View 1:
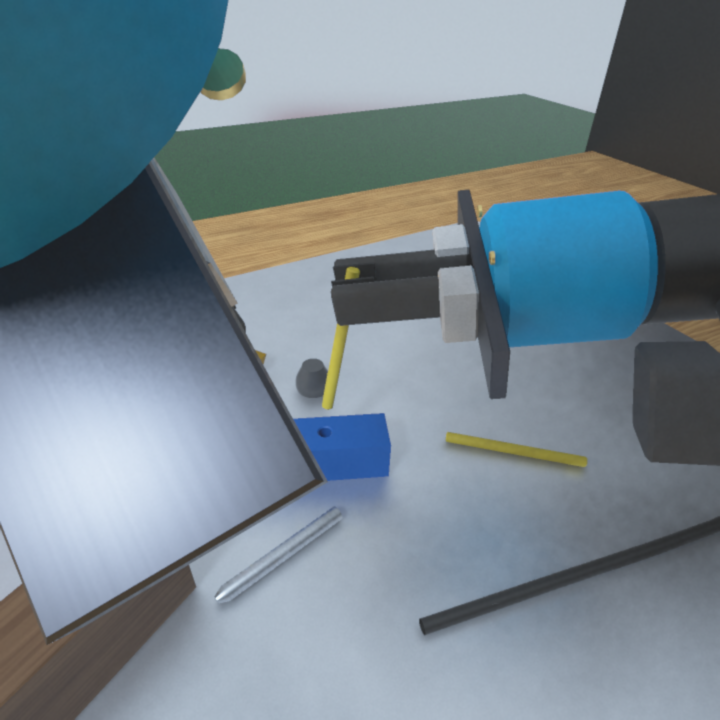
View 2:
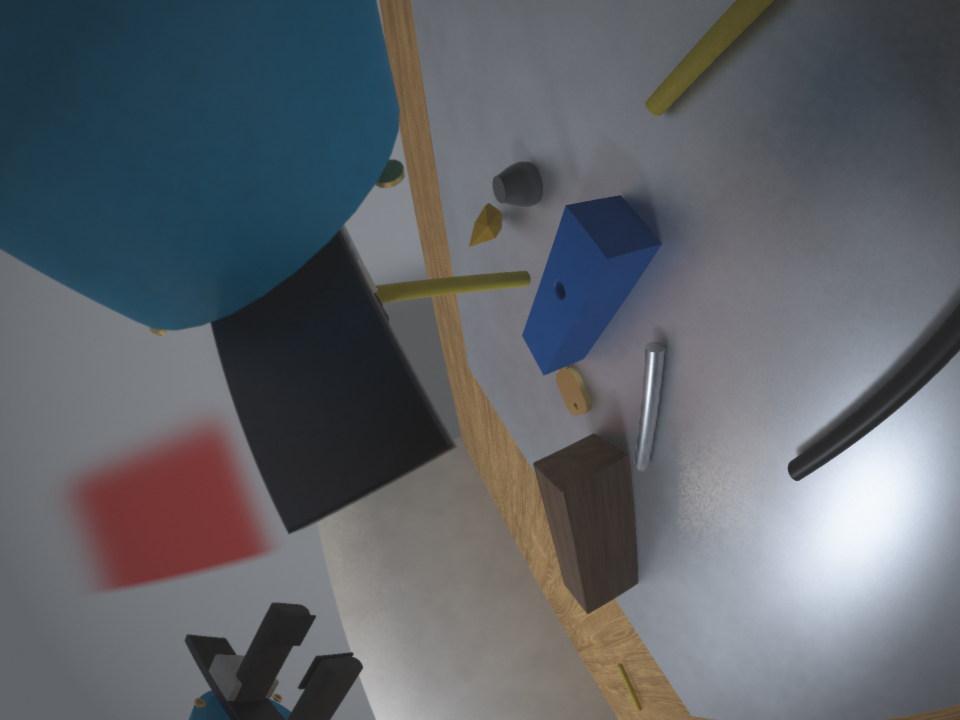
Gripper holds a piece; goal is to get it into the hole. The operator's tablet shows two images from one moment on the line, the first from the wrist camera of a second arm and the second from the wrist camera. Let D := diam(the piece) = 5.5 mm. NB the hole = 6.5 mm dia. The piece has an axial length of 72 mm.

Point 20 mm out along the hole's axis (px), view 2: [508, 306]

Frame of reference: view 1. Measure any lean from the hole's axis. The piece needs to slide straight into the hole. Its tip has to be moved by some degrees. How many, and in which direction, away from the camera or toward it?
6.8 degrees, away from the camera.

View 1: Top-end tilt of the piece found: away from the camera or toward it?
The top end is tilted 6.8° away from the camera.

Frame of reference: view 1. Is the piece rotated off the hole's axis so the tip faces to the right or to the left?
Left

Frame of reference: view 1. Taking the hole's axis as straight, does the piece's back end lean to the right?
Yes
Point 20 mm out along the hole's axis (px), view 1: [324, 401]
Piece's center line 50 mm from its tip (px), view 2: [381, 293]

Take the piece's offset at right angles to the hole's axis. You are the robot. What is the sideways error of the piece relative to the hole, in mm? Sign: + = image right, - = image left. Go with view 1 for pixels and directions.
+1.4 mm
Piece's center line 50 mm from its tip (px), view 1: [344, 315]
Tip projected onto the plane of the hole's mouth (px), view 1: [327, 420]
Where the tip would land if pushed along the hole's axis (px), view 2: [550, 271]

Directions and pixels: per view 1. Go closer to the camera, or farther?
Closer.
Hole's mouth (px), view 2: [559, 289]
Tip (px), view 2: [527, 278]
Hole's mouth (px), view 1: [325, 431]
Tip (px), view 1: [327, 407]
